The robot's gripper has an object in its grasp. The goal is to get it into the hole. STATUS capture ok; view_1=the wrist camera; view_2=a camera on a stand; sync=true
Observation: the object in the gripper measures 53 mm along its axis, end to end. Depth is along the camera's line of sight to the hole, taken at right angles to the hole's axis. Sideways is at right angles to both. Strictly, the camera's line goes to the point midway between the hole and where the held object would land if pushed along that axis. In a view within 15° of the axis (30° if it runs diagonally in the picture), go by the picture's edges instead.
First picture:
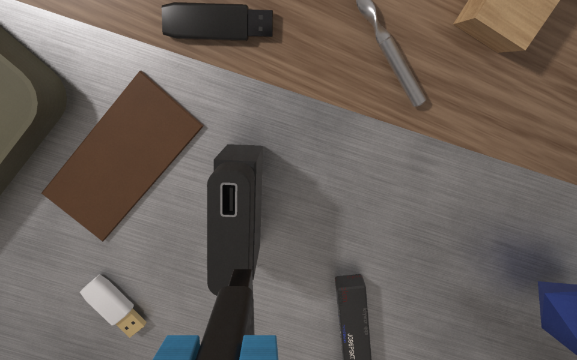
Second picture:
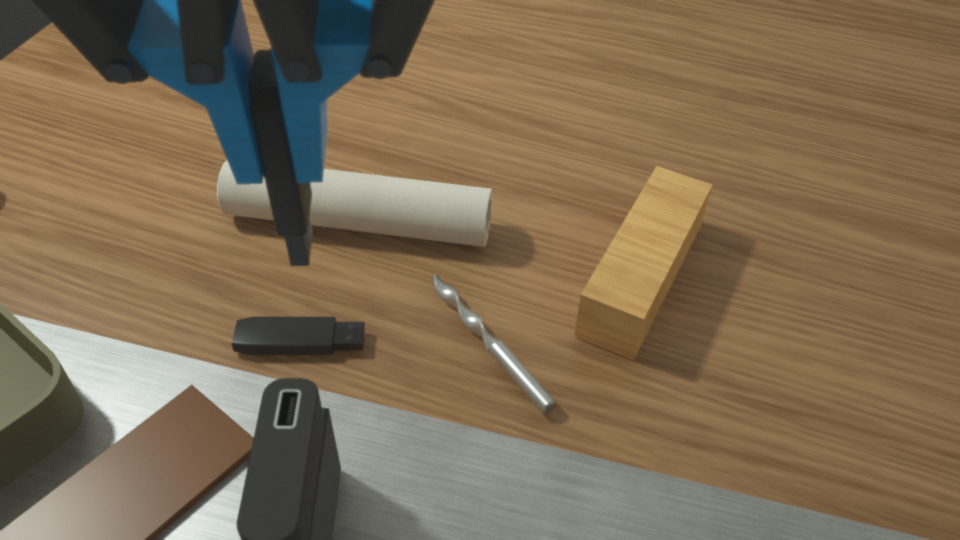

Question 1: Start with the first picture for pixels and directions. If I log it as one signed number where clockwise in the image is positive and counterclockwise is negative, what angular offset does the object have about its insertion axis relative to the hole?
-3°
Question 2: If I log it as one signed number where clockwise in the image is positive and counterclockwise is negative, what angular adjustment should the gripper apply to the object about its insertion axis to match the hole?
3°
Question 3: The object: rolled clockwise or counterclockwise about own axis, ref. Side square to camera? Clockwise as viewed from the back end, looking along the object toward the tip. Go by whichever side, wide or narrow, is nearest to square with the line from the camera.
counterclockwise
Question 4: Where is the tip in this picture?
(243, 291)
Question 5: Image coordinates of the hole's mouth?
(228, 199)
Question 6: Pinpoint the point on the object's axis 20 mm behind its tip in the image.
(232, 343)
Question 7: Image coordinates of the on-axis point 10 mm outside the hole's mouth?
(224, 207)
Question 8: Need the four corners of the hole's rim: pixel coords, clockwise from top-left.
(222, 184), (235, 185), (234, 215), (222, 214)
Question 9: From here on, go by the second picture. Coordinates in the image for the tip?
(301, 248)
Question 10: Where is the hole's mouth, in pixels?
(287, 408)
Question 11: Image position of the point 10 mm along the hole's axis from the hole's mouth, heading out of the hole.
(282, 390)
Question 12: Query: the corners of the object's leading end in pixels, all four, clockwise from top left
(294, 232), (312, 231), (309, 266), (290, 267)
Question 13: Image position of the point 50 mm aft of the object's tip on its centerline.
(268, 78)
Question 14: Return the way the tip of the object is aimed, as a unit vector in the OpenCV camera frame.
[-0.02, 0.67, 0.74]
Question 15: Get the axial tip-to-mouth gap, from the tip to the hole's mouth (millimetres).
71.6 mm
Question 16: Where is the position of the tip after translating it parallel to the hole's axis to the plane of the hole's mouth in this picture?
(333, 410)
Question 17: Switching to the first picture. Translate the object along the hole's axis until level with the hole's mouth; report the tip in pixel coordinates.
(264, 202)
